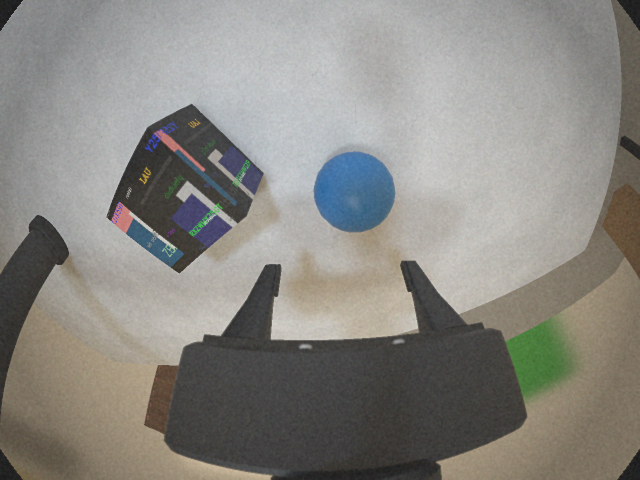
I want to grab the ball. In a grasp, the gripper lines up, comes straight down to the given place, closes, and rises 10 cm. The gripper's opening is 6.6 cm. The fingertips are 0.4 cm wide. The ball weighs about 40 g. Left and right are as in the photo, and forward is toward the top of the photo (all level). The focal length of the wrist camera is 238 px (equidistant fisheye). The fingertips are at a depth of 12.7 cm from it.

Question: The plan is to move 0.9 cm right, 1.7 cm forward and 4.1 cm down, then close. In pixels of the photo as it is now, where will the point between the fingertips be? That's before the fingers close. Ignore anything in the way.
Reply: (352, 197)

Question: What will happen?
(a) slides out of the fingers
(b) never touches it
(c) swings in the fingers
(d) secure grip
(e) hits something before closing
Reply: d
